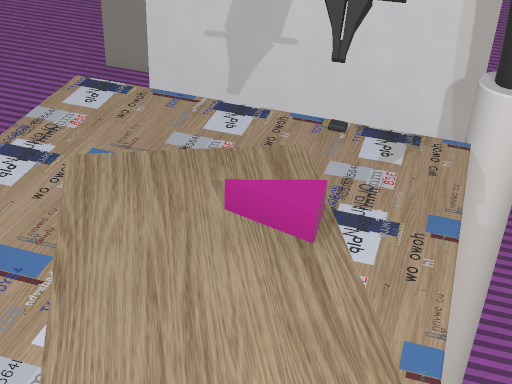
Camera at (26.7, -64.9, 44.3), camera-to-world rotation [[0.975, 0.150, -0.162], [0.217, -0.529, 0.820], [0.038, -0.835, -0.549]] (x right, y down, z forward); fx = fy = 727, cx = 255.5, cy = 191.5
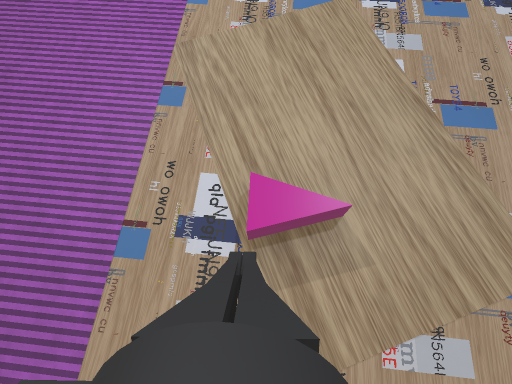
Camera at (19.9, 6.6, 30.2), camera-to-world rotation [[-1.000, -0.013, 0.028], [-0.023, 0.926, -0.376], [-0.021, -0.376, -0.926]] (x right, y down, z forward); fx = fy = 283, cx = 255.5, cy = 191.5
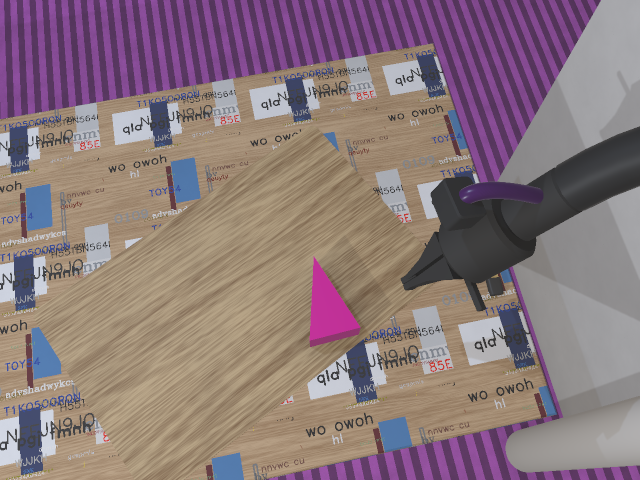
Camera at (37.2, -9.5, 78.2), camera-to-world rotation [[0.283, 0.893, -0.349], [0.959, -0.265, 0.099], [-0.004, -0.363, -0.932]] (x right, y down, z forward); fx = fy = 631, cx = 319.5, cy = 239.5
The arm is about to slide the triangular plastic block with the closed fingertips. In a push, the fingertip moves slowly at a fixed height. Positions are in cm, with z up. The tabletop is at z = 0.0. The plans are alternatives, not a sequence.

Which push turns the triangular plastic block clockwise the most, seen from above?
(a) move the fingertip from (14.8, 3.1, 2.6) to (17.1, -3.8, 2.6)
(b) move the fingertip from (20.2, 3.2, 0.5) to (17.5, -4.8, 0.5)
(b)

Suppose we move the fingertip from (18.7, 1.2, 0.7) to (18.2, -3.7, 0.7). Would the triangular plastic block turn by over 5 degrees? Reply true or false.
true

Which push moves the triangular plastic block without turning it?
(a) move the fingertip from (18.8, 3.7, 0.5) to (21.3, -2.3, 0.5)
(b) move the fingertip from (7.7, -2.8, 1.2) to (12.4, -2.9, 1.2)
(b)

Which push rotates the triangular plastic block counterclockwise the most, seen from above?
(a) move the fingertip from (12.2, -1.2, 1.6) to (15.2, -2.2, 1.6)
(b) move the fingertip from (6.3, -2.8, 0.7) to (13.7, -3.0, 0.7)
(a)
